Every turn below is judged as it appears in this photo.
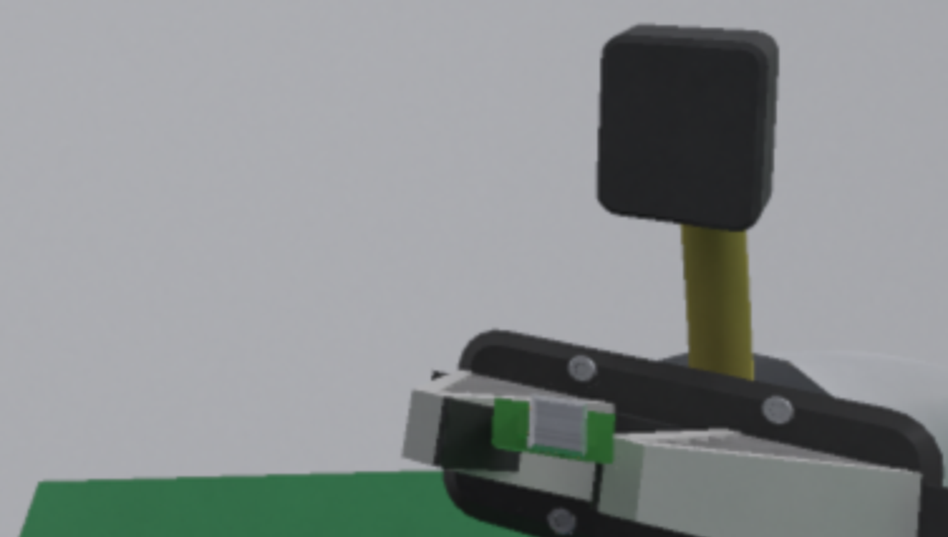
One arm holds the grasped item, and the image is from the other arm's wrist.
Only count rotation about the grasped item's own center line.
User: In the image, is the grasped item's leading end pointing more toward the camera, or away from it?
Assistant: Toward
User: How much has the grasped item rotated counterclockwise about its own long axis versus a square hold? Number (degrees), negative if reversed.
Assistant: +5
